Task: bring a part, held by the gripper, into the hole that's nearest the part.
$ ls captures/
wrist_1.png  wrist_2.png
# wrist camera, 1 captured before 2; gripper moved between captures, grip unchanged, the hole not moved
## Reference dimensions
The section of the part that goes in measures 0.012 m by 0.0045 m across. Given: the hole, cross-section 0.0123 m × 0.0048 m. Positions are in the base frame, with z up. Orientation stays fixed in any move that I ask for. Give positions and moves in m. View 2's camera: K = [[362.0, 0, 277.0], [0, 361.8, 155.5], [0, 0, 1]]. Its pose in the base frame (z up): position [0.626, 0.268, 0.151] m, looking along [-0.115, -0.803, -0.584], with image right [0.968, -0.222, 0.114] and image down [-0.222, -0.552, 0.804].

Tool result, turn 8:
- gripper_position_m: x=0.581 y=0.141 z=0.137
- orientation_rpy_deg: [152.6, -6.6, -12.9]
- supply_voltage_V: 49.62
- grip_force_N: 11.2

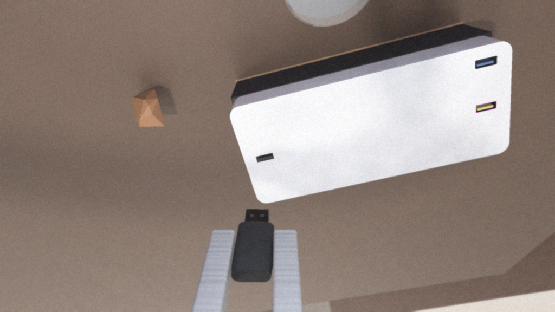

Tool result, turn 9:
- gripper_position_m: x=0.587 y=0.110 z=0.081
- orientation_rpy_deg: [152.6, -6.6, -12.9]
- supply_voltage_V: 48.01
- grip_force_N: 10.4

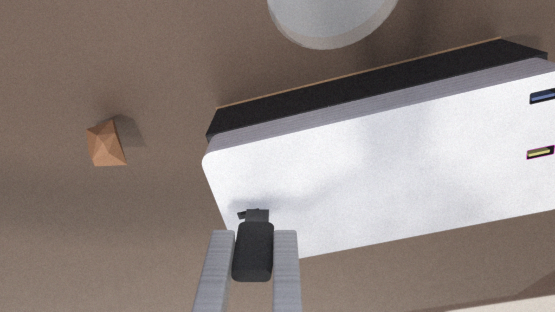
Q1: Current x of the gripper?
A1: 0.587 m
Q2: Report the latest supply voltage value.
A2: 48.01 V
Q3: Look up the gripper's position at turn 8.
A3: x=0.581 y=0.141 z=0.137
